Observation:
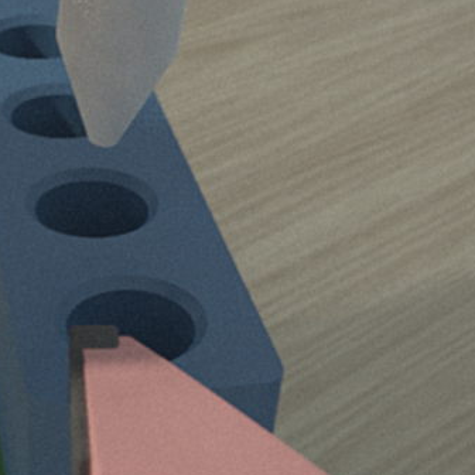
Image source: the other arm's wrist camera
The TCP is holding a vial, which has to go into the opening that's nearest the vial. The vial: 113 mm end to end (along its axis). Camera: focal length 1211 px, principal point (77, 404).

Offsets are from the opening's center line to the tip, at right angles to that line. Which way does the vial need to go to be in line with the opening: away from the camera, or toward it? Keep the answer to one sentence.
It needs to go away from the camera.

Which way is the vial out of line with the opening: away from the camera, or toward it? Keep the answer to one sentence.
It is out of line toward the camera.

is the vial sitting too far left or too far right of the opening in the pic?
too far right

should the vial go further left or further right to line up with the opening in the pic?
further left

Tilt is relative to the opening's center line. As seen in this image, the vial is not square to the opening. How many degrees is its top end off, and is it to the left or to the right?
5 degrees, to the right

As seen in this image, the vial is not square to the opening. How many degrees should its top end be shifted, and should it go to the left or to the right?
5 degrees, to the left

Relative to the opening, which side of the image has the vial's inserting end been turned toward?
Left
